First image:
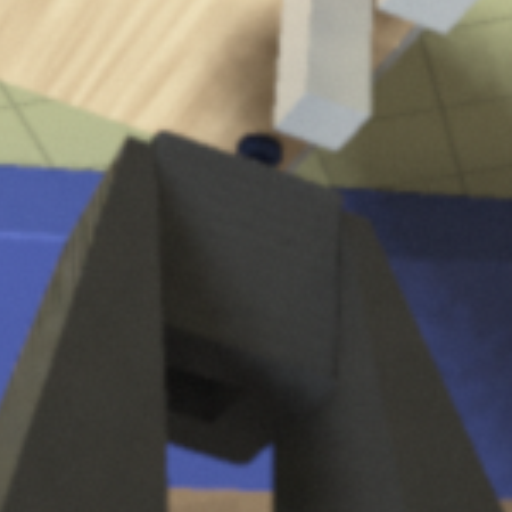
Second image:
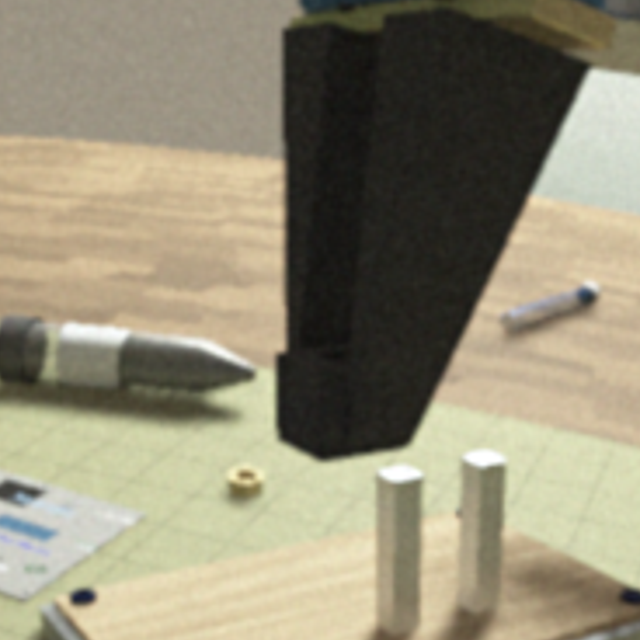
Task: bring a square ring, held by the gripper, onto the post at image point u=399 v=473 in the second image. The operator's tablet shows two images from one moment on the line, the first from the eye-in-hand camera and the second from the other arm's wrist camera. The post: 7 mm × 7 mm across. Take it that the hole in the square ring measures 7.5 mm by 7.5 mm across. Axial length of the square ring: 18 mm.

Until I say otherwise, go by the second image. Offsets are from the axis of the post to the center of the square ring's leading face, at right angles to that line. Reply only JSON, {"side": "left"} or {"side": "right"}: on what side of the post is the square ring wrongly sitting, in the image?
{"side": "left"}

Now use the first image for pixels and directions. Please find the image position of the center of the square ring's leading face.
(211, 208)

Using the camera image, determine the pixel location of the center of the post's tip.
(321, 122)

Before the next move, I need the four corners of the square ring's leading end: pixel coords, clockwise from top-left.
(159, 124), (346, 191), (258, 283), (83, 224)

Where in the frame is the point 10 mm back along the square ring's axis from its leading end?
(201, 305)

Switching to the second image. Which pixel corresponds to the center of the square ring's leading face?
(339, 444)

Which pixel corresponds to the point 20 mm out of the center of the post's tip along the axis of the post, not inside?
(400, 377)

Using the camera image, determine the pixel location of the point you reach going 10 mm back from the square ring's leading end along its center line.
(339, 396)

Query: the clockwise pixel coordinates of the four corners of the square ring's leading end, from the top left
(274, 440), (355, 427), (406, 449), (321, 464)

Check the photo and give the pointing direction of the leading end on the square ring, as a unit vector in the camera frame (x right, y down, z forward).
[0.01, 0.92, 0.40]

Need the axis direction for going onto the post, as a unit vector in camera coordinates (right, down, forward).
[0.01, 0.92, 0.40]

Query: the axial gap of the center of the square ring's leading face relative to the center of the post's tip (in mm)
6

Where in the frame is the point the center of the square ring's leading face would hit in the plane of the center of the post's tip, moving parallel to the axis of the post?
(339, 473)

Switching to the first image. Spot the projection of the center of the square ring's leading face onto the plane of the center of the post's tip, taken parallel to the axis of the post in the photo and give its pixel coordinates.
(217, 154)
